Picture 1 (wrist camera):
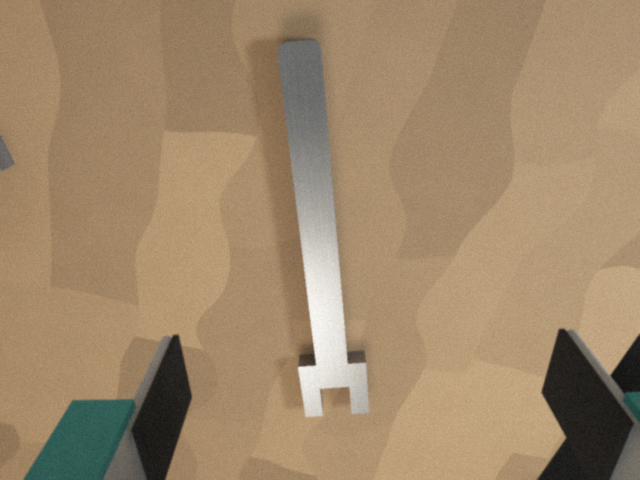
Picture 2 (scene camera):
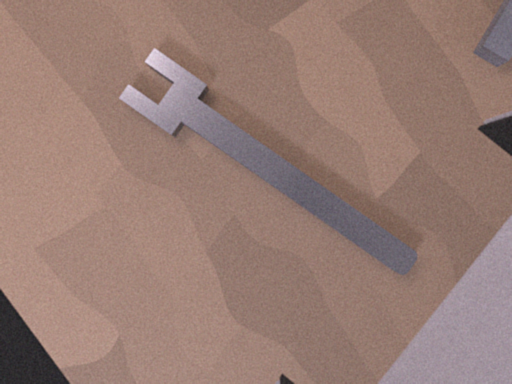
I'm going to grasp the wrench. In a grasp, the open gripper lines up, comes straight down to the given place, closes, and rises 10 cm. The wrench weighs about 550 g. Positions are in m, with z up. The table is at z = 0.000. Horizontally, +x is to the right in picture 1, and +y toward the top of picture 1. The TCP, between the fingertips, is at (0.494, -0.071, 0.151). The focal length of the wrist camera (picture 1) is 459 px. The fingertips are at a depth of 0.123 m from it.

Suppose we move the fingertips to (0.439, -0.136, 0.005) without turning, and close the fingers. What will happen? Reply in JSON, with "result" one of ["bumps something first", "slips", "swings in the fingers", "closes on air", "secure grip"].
{"result": "bumps something first"}

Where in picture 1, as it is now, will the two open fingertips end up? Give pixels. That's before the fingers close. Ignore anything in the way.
(172, 277) and (329, 274)

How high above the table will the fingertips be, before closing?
0.005 m

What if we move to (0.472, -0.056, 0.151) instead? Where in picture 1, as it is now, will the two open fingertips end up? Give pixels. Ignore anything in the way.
(90, 322) and (473, 316)

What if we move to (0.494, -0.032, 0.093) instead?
(215, 159) and (500, 153)

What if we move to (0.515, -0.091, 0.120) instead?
(276, 347) and (555, 343)

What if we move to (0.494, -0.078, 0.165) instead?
(175, 427) and (566, 422)

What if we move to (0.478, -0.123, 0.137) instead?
(169, 450) and (448, 447)

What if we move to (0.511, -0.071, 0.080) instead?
(273, 241) and (513, 237)

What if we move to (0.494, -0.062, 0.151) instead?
(181, 340) and (557, 334)
